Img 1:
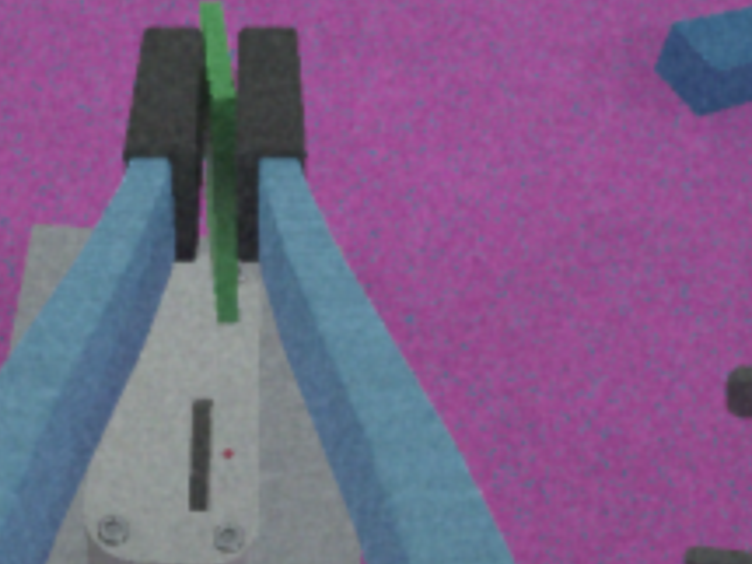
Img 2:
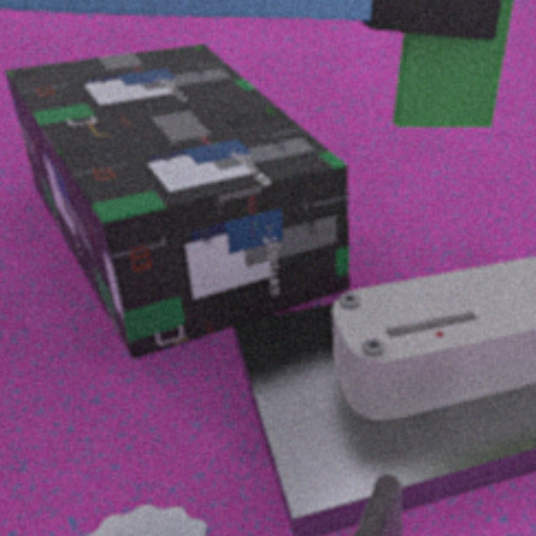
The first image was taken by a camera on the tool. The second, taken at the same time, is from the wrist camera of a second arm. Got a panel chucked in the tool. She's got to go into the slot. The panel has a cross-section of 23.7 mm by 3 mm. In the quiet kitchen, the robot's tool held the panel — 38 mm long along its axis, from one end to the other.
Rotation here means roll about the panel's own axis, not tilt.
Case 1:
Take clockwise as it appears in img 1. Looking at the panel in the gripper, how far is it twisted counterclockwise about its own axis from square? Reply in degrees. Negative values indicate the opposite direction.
+6
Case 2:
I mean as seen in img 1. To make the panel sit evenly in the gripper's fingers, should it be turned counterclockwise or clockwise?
clockwise
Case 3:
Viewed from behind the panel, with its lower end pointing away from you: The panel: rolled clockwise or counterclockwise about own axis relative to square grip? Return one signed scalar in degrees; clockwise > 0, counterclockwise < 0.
-6
